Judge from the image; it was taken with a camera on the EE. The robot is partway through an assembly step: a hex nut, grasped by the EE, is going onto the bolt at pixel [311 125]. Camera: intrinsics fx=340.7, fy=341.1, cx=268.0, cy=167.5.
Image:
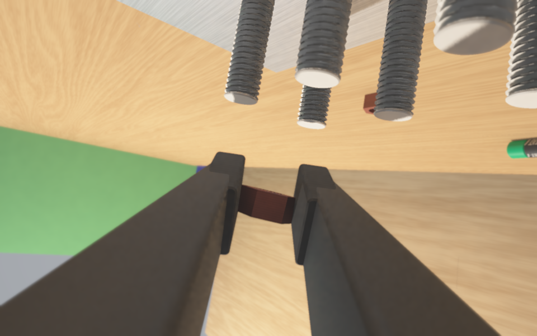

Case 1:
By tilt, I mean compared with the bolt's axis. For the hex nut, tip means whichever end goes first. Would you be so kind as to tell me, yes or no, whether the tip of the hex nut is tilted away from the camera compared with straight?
No
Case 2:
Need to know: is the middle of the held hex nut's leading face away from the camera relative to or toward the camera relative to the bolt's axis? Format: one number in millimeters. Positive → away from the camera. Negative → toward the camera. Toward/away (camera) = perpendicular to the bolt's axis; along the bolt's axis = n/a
-3
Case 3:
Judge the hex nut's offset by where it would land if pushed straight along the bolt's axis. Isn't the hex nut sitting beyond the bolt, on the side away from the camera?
No
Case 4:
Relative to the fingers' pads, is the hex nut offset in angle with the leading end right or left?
right
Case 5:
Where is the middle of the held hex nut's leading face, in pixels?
[269, 191]
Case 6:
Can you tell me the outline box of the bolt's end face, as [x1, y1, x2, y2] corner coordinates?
[296, 121, 325, 129]
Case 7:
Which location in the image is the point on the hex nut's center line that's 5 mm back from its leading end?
[265, 206]
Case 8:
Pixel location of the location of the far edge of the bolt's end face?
[310, 128]
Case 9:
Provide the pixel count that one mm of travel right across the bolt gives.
3.0
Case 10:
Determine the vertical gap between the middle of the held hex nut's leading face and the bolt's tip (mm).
24 mm
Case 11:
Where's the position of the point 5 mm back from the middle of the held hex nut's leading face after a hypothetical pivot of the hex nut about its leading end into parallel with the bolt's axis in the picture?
[267, 206]
